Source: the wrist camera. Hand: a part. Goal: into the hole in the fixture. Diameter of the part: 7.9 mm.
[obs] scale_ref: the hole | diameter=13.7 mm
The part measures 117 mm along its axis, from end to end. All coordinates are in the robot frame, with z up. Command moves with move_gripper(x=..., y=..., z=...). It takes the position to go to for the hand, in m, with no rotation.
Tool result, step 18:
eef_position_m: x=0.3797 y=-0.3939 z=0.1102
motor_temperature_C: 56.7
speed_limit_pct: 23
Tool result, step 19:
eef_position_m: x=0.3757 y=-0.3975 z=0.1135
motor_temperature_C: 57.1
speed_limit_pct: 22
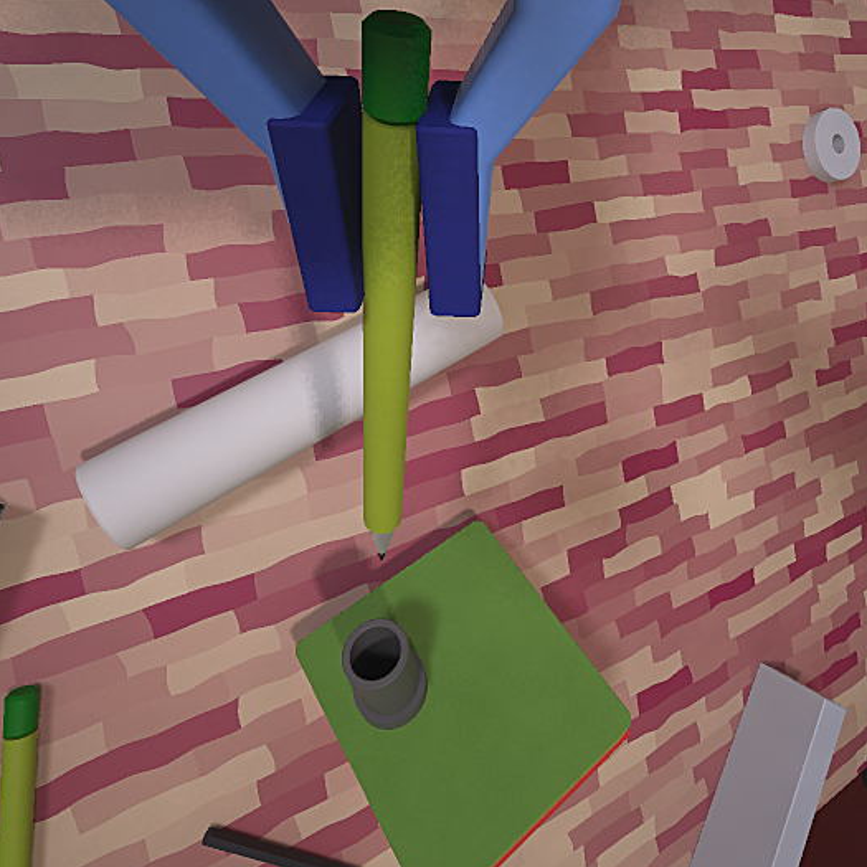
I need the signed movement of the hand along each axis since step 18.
x=-0.0040 y=-0.0036 z=0.0033

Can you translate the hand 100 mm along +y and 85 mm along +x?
move_gripper(x=0.4607, y=-0.2975, z=0.1135)
